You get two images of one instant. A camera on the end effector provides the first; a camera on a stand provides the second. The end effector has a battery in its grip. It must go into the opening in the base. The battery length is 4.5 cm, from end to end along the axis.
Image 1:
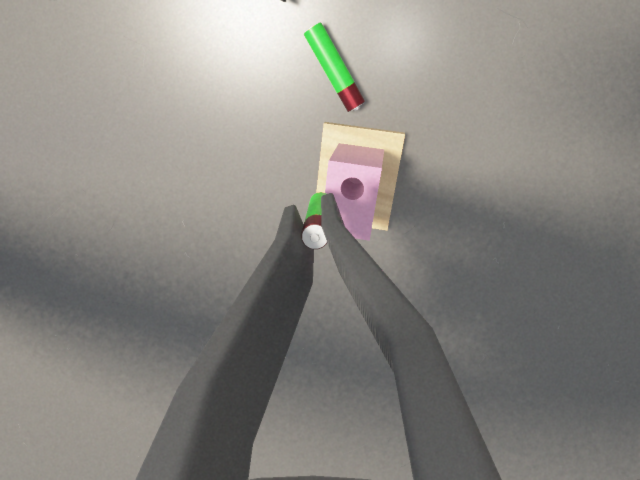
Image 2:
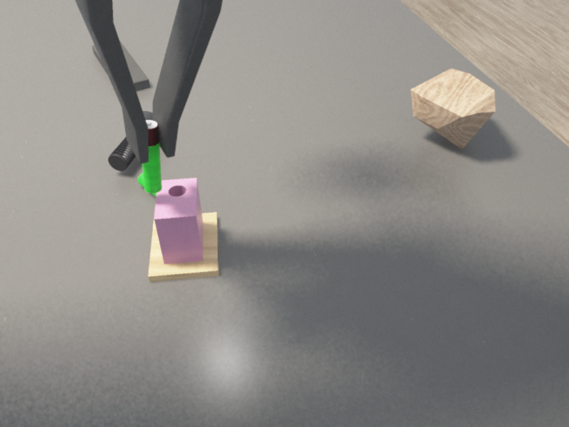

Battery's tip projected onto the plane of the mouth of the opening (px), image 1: (323, 197)
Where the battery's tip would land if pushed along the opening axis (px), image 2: (155, 198)
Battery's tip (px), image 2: (153, 188)
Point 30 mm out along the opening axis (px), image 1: (345, 210)
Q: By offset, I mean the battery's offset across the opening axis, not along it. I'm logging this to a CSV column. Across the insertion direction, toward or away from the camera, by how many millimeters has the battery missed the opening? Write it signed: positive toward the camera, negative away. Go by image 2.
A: 4
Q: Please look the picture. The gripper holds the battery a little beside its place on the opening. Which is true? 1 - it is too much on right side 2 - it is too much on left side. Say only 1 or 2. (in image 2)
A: 2
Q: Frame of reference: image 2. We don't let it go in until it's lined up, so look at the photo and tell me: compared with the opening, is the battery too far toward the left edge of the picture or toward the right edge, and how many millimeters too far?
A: Toward the left edge, 14 mm
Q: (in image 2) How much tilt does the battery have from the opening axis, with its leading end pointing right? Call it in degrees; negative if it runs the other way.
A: -6
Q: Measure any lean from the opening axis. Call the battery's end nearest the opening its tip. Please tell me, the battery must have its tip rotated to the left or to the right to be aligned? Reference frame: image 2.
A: To the right.
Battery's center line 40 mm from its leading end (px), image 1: (315, 233)
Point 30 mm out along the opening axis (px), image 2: (170, 151)
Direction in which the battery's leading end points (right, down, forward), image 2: [-0.08, 0.79, 0.61]
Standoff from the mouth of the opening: 8 mm
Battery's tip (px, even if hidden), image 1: (321, 202)
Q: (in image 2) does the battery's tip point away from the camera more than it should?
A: no
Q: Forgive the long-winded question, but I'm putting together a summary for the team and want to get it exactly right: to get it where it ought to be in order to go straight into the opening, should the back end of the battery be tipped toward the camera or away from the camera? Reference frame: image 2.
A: Toward
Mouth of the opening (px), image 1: (352, 188)
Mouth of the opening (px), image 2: (177, 190)
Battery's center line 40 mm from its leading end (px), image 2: (149, 130)
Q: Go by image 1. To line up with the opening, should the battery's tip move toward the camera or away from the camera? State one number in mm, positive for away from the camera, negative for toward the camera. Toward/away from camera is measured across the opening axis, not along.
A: -9
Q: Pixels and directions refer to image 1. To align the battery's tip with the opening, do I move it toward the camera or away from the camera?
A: Toward
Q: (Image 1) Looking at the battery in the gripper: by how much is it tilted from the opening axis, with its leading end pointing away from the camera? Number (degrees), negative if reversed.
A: 5
